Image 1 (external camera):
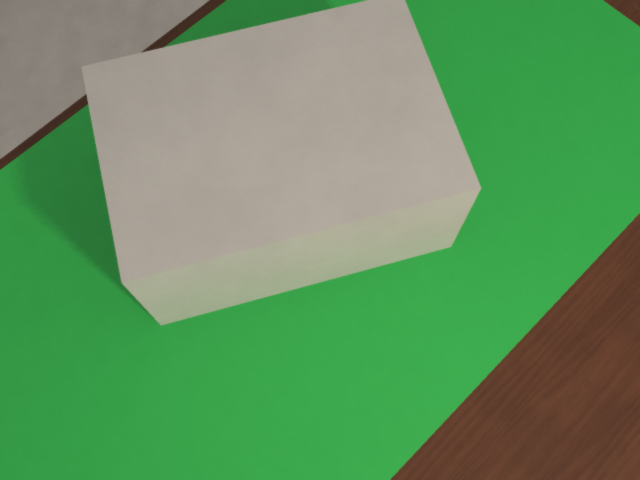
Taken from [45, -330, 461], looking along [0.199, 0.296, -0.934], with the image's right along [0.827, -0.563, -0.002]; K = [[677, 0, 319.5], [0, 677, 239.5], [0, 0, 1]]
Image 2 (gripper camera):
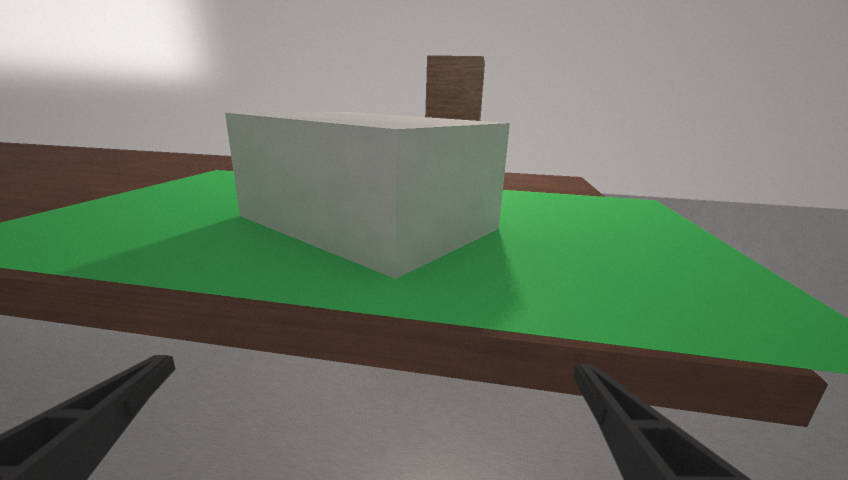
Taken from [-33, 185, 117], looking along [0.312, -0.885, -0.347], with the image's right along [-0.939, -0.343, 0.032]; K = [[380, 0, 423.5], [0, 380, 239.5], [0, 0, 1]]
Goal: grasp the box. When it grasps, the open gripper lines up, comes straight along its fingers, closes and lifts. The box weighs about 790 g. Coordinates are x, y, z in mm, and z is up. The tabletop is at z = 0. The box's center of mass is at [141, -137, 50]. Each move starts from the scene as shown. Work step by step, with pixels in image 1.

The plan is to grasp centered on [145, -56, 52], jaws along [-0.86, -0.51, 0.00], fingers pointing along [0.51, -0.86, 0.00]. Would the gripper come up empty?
Open fingertips: [184, 133] and [255, 19]
Their height above the table: 52 mm
Way in: a finger hits the box at [106, 108].
Answer: Yes.

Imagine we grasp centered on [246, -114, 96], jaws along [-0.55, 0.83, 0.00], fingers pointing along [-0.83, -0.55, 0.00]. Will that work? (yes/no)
Open fingertips: [314, 0] and [466, 49]
Their height above the table: 96 mm
Way in: clear.
The fingers overlap it by 24 mm from their tips.
They meet a corner or a slope.
That's too steep for friction to hold.
Answer: no
